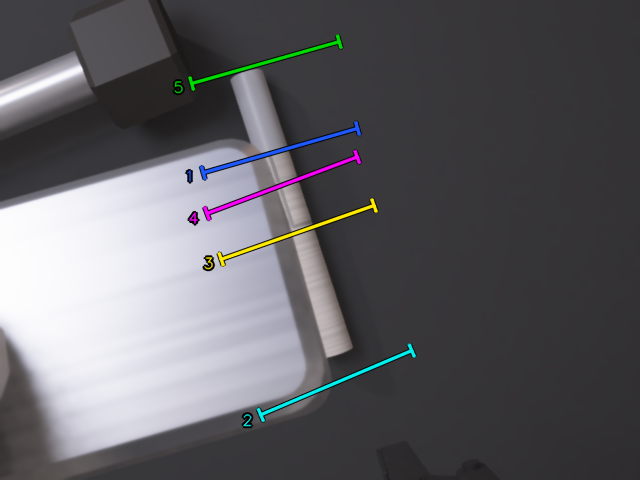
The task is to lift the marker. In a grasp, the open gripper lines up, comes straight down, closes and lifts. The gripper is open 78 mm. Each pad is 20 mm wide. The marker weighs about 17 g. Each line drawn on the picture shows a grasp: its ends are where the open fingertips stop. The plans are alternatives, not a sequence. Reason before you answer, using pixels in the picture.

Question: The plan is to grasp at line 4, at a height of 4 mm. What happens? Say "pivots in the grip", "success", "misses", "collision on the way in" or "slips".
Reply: Open fingertips: (207, 213) and (357, 156)
Way in: clear.
The fingers overlap it by 12 mm from their tips.
Width at the pads: 16 mm
Once gripped, the pads press on it head-on.
Weight: about 17 g
Center of mass: (291, 212), 15 mm horizontally from the middle of where it's gripped
The pads can hold that.
Answer: success

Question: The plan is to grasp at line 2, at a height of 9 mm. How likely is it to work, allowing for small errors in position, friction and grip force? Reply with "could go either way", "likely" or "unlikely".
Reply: Open fingertips: (260, 414) and (411, 350)
Way in: clear.
Between the pads: nothing. They close 2 mm to the side of it.
Answer: unlikely
